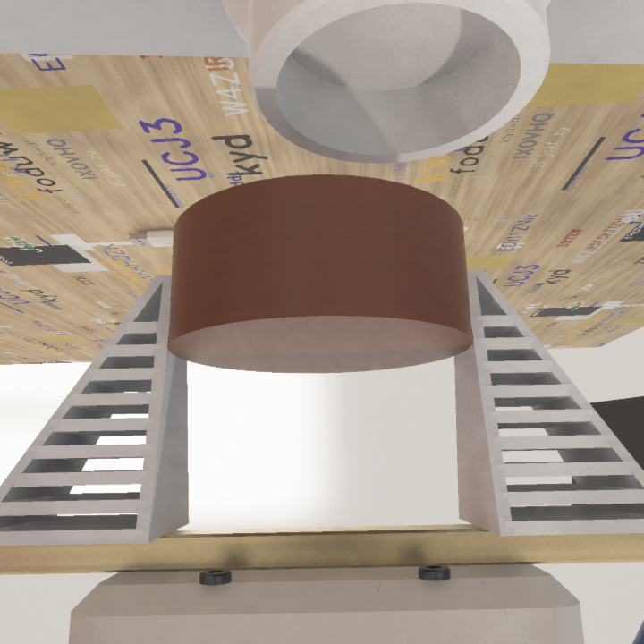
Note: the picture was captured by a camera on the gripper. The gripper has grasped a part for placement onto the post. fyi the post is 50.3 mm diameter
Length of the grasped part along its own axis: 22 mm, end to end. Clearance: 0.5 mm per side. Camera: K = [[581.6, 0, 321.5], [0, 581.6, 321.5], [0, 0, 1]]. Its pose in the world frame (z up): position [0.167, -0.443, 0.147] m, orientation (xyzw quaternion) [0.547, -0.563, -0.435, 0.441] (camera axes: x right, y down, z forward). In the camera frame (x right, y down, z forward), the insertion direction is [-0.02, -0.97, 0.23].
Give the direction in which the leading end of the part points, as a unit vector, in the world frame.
[0.00, 0.00, -1.00]
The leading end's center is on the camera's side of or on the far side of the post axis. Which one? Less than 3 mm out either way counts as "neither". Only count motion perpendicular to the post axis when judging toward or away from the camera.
Far side
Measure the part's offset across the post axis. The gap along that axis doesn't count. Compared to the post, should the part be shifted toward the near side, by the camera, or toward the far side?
Toward the near side, 17.3 mm.
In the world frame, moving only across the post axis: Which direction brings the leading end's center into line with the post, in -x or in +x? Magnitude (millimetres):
+x, 18.2 mm
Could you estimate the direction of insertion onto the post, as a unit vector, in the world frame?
[0.00, 0.00, -1.00]
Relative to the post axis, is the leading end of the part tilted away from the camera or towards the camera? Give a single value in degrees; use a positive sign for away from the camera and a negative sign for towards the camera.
0
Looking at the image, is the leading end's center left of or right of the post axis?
Left
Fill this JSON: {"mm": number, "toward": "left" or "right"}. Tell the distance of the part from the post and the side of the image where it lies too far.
{"mm": 15.0, "toward": "left"}
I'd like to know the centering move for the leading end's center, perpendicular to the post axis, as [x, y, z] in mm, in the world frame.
[18.2, -13.9, 0.0]
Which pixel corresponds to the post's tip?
[395, 94]
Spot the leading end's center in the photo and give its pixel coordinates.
[318, 241]
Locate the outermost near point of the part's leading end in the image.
[304, 173]
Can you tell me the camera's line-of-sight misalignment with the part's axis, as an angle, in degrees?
69°
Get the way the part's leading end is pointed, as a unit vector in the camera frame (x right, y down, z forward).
[-0.02, -0.97, 0.23]
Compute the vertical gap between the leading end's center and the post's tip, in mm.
19.6 mm
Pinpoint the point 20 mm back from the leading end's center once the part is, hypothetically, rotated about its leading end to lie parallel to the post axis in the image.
[320, 341]
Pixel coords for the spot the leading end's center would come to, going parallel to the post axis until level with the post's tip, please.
[317, 150]
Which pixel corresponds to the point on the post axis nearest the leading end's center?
[401, 198]
